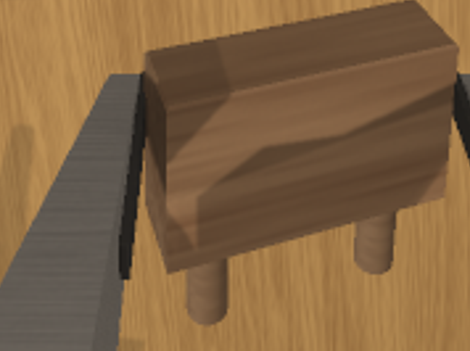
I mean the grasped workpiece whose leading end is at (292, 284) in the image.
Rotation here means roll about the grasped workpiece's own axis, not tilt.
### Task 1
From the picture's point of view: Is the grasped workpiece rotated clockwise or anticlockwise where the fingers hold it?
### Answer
anticlockwise
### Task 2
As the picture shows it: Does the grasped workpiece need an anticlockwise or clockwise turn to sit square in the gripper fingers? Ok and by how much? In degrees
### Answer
18° clockwise
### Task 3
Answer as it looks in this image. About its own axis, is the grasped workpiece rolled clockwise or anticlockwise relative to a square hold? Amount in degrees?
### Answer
18° anticlockwise
